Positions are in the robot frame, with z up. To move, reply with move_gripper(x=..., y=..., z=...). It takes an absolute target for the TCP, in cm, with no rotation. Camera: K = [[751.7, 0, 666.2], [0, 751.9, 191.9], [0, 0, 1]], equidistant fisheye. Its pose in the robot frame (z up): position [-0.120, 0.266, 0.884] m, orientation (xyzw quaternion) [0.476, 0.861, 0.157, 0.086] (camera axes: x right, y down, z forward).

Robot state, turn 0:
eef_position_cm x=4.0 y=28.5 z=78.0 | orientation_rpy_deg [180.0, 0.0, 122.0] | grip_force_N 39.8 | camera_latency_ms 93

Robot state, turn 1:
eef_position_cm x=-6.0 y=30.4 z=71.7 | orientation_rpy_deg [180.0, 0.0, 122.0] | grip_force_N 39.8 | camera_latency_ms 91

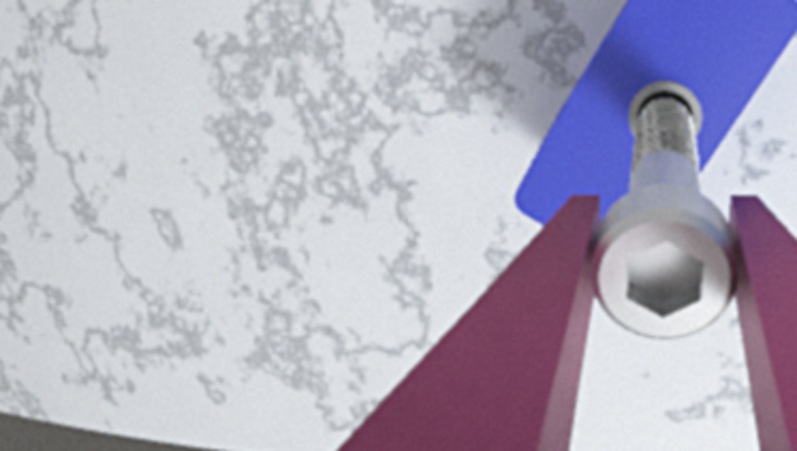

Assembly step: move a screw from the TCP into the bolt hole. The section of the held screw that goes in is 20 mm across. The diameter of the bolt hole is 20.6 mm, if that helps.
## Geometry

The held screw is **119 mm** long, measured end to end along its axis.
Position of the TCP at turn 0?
x=4.0 y=28.5 z=78.0
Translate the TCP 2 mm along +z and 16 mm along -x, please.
move_gripper(x=-7.6, y=30.4, z=71.9)
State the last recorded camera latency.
91 ms
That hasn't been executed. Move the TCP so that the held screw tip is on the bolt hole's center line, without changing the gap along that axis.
move_gripper(x=-6.1, y=30.3, z=71.7)
